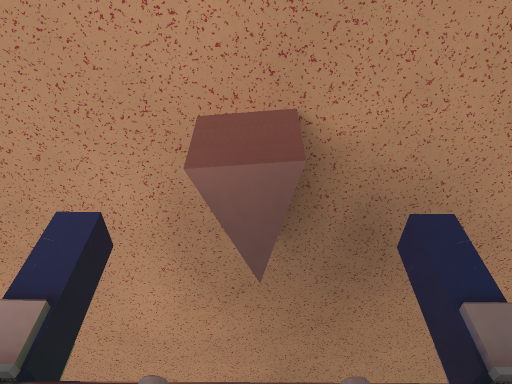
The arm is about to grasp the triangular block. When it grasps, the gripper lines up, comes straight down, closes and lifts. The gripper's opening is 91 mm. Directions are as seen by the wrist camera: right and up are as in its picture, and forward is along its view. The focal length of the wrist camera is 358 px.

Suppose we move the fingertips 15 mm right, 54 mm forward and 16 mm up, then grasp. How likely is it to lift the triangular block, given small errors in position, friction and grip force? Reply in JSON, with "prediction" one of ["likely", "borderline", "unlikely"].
{"prediction": "likely"}

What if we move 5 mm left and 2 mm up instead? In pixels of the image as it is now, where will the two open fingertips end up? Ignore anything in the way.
(93, 220) and (386, 221)

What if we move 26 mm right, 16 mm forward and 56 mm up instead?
(200, 63) and (456, 64)

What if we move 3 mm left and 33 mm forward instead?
(136, 218) and (361, 219)

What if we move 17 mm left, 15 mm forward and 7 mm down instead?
(79, 242) and (336, 243)

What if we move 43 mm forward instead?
(150, 216) and (360, 218)

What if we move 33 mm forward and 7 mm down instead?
(142, 236) and (368, 237)

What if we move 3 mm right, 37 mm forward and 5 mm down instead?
(153, 230) and (373, 231)

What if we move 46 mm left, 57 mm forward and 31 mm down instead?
(59, 281) and (254, 282)
